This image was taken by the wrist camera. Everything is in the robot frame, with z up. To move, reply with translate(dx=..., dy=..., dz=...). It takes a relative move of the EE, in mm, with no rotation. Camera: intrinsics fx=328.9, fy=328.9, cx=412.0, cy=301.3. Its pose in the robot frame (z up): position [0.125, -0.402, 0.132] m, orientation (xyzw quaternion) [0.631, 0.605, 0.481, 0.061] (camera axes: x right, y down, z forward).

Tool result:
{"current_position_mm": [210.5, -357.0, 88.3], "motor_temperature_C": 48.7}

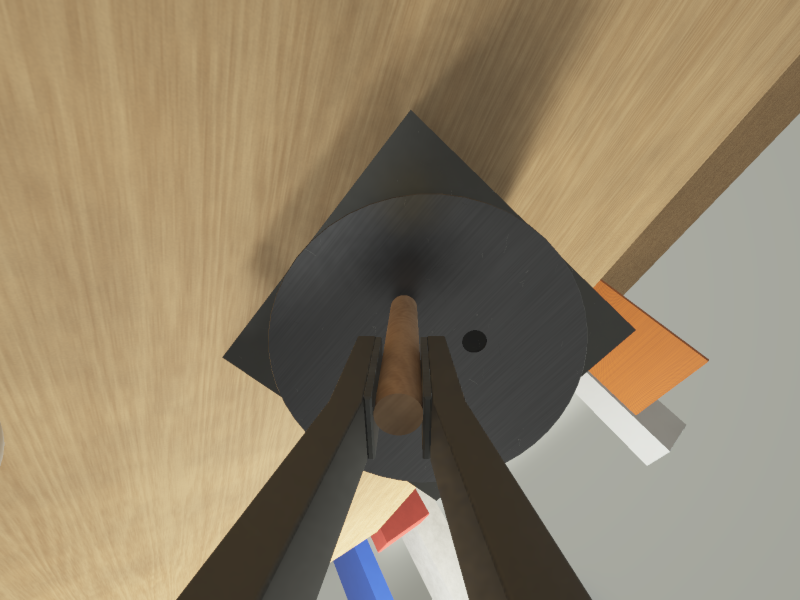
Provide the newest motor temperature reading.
48.7 C
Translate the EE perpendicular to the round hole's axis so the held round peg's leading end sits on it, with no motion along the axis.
translate(dx=10.5, dy=26.1, dz=27.0)
